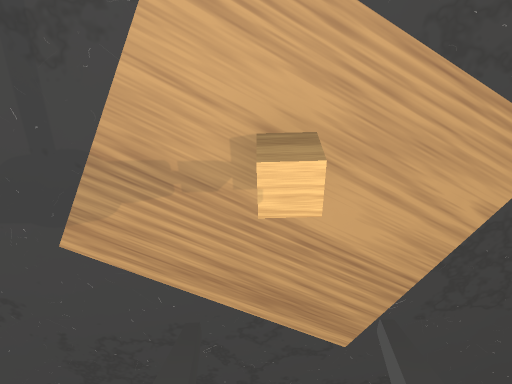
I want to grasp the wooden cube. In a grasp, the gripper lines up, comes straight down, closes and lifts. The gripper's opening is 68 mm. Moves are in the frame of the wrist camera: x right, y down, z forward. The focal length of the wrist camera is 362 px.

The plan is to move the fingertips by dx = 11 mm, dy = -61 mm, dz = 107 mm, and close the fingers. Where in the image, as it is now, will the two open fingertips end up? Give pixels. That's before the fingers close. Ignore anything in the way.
[241, 179] and [341, 177]

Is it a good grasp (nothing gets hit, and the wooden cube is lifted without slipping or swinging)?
Yes.
